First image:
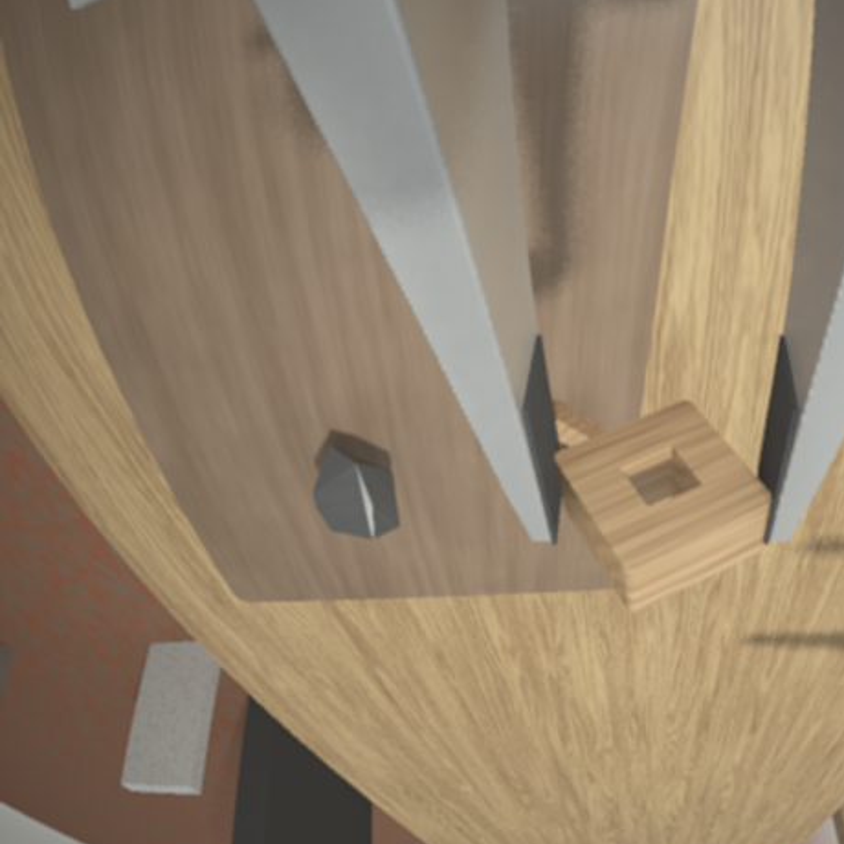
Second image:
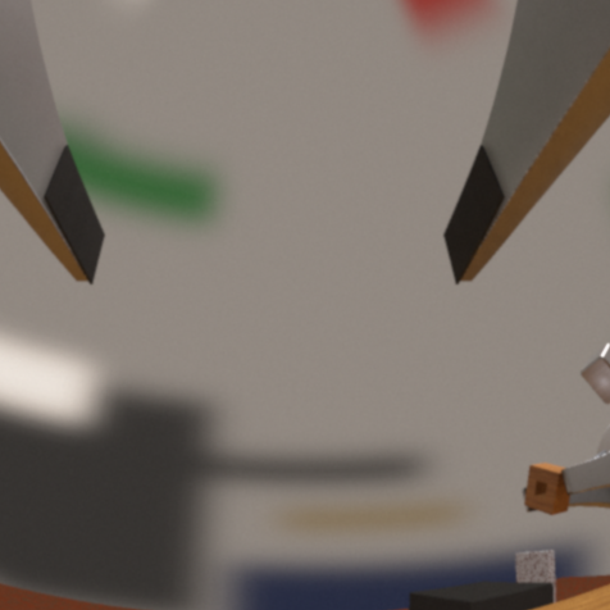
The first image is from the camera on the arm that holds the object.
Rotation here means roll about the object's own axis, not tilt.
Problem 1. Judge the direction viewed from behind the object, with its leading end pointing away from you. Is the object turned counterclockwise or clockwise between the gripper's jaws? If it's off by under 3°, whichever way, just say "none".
Counterclockwise
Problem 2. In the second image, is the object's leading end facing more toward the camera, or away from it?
Toward
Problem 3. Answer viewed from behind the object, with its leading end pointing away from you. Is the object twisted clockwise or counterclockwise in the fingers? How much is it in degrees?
Counterclockwise, 30°
